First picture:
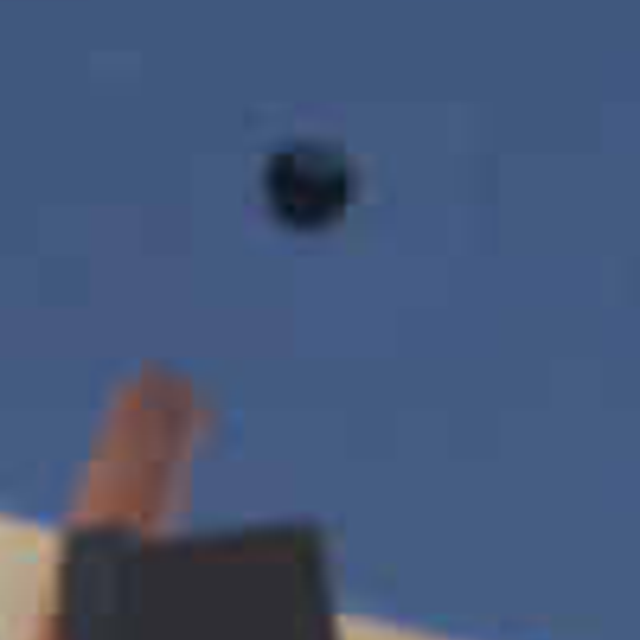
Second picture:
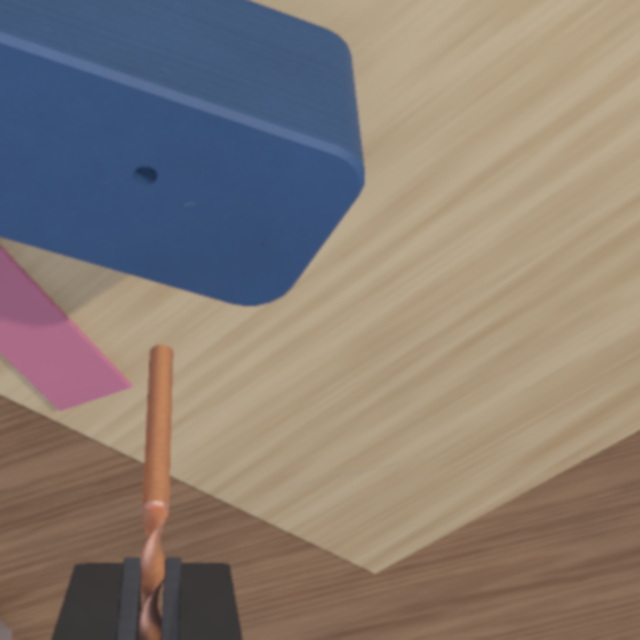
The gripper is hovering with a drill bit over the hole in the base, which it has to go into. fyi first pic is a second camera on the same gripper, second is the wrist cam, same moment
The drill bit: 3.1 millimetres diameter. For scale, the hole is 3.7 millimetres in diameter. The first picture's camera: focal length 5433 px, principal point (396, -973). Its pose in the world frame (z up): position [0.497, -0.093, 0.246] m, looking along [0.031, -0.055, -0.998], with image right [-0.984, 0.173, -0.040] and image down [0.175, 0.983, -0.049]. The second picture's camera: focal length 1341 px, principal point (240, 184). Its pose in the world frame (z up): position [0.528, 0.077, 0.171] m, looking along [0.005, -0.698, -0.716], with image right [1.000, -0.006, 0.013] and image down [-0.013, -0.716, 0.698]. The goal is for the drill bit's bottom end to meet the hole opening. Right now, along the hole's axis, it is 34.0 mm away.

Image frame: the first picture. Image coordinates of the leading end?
(155, 412)
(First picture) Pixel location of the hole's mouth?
(307, 186)
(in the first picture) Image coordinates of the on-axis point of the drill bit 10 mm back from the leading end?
(130, 493)
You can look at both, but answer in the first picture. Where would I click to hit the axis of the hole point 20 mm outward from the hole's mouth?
(275, 277)
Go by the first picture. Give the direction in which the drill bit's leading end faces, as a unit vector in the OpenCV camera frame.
[0.03, 0.00, 1.00]
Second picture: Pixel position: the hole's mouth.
(145, 175)
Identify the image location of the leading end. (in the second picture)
(161, 350)
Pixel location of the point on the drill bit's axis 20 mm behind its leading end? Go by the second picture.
(156, 479)
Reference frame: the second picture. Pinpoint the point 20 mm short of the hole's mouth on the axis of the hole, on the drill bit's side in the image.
(139, 277)
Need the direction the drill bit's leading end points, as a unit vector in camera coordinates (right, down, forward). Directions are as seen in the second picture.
[-0.02, -0.66, 0.75]
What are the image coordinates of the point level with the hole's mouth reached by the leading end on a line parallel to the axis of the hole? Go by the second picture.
(168, 168)
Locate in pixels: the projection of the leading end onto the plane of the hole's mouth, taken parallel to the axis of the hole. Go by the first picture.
(227, 236)
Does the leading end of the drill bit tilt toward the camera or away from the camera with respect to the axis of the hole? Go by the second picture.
Away
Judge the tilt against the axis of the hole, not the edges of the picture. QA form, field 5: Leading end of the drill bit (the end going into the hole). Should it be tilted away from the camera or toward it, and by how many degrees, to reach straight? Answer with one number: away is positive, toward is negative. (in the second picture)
-3°
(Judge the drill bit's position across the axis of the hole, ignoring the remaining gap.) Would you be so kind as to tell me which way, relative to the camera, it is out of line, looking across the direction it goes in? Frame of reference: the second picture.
Toward the camera
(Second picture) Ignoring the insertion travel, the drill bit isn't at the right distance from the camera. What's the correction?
Move it farther from the camera.
